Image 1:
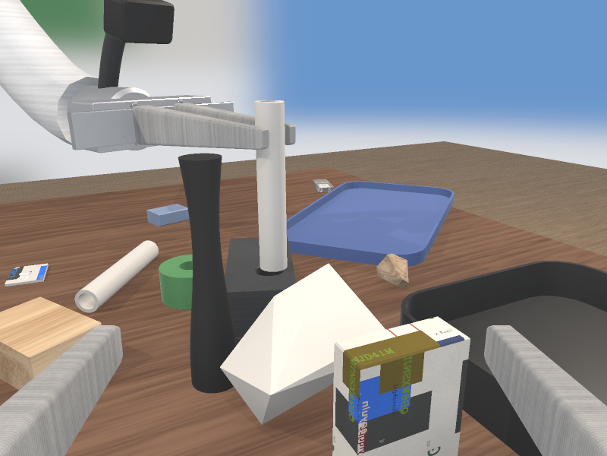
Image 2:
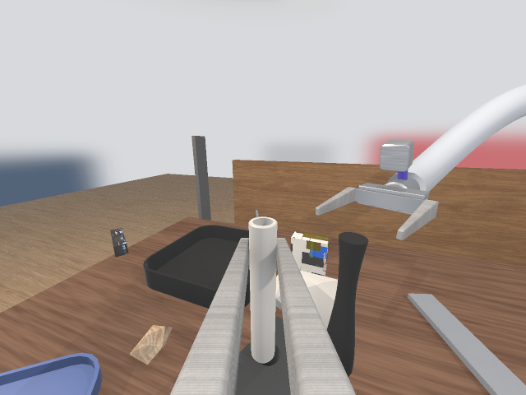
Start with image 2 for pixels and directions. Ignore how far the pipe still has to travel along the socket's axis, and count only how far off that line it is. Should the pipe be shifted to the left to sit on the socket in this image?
No

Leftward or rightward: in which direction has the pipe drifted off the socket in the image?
Leftward

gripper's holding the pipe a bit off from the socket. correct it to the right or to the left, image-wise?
to the right
